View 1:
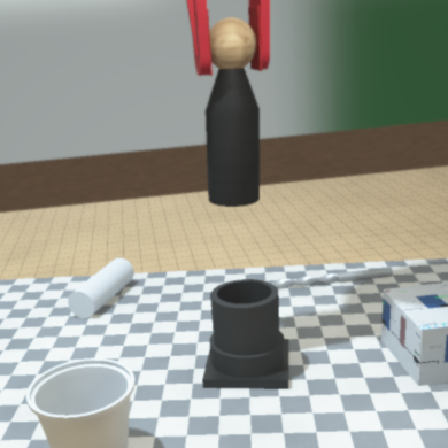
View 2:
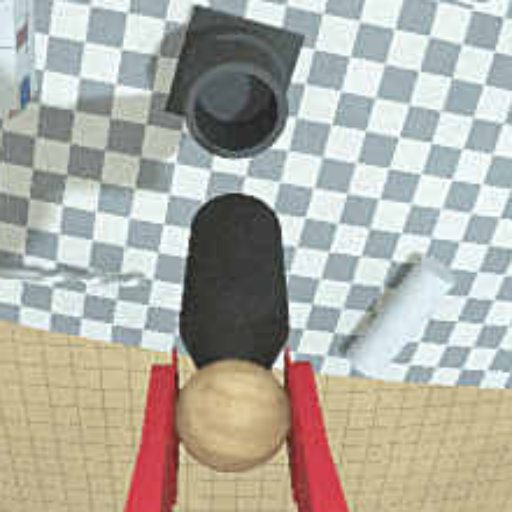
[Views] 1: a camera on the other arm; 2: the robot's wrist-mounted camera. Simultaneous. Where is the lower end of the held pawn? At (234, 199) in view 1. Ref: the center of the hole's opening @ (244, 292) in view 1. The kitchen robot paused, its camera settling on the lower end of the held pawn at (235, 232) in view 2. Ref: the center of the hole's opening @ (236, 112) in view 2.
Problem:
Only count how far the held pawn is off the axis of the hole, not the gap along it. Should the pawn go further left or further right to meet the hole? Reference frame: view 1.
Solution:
right
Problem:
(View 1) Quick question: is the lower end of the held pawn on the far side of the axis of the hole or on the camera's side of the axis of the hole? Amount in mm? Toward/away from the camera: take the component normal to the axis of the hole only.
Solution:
far side, 18 mm
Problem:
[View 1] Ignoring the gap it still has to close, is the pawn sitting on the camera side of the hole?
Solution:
No
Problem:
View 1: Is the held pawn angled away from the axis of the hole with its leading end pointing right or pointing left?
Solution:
left
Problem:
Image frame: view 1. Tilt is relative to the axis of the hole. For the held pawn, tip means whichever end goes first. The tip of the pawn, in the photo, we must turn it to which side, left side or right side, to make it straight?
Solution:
right
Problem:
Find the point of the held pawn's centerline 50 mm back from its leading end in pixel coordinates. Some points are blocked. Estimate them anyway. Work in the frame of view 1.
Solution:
(231, 86)
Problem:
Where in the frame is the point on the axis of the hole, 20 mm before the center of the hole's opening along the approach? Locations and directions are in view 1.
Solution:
(242, 250)
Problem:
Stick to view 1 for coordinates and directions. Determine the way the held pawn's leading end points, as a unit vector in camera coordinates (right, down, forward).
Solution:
[0.04, 0.93, 0.38]
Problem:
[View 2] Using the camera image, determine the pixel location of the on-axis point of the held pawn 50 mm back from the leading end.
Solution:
(233, 358)
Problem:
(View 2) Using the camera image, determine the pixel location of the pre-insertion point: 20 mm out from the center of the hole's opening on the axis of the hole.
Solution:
(238, 139)
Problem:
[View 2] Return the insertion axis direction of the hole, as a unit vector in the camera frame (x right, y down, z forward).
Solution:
[-0.02, -0.34, 0.94]
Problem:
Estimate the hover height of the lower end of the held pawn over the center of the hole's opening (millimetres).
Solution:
38 mm
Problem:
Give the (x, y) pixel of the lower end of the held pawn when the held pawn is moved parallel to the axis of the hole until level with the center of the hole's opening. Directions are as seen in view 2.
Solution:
(232, 167)
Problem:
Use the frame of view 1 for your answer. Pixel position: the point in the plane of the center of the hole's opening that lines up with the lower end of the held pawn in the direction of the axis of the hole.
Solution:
(238, 277)
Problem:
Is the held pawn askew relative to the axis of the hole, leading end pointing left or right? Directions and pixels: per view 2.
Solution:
right
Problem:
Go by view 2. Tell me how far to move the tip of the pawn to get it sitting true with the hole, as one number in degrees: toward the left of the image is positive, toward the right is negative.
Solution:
2°
